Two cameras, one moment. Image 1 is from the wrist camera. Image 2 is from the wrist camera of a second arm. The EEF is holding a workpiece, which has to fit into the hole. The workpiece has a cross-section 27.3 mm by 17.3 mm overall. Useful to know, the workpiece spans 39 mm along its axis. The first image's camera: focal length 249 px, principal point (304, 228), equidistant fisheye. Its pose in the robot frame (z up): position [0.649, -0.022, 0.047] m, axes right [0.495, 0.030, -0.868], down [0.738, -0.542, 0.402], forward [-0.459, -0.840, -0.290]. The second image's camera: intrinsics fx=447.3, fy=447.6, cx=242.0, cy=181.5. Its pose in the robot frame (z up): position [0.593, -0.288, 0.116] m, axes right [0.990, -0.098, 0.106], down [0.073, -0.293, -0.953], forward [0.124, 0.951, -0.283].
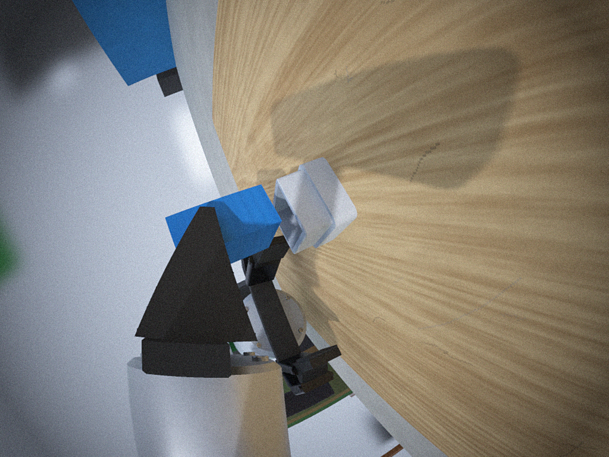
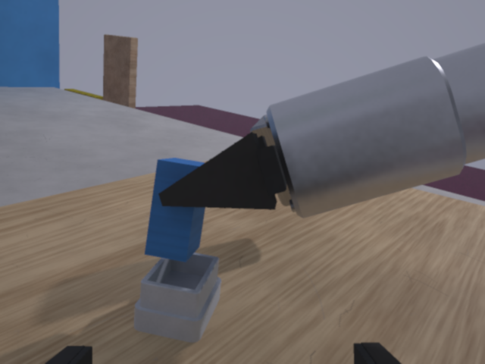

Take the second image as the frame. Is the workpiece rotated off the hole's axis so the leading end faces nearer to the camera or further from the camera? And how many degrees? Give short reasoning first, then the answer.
If it were straight, the workpiece would be seen about 64° from end-on
It's seen about 75° from end-on
Its back end leans 75 - 64 = 11° further from the camera, so its leading end points nearer to the camera
Answer: nearer, 11 degrees
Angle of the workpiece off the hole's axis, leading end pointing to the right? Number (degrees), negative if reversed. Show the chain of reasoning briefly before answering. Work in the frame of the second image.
Leading end at (173, 250)
30 mm back along its center line: (183, 182)
If it were straight, that would be at (178, 184)
The difference has a component of 5.0 px to the right
At about 2.39 px/mm, that's 5.0 / 2.39 = 2.1 mm
Its back end leans asin(2.1 / 30) = 4° that way, so its leading end points to the left
Answer: -4
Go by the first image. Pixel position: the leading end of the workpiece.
(265, 218)
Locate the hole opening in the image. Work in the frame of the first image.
(285, 221)
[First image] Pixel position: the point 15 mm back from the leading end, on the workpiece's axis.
(232, 230)
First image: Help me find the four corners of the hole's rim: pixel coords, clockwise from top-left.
(278, 185), (302, 231), (292, 249), (273, 213)
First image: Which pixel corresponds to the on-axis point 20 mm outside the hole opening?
(243, 240)
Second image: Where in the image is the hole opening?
(182, 268)
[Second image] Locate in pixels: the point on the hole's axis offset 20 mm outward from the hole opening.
(186, 226)
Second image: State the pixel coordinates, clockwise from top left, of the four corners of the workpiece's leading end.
(144, 254), (163, 240), (199, 246), (185, 262)
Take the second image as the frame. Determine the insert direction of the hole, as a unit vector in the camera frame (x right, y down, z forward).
[-0.11, 0.95, 0.28]
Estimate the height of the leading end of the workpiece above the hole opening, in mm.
7.7 mm
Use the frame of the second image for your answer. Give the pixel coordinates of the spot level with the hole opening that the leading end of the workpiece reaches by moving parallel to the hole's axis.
(172, 266)
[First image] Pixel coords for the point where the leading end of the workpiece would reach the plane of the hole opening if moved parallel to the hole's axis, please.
(281, 211)
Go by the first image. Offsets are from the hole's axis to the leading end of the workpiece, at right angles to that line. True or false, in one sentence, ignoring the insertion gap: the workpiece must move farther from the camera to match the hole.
False, it must not move farther from the camera.
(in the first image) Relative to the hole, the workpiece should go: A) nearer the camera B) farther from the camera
A
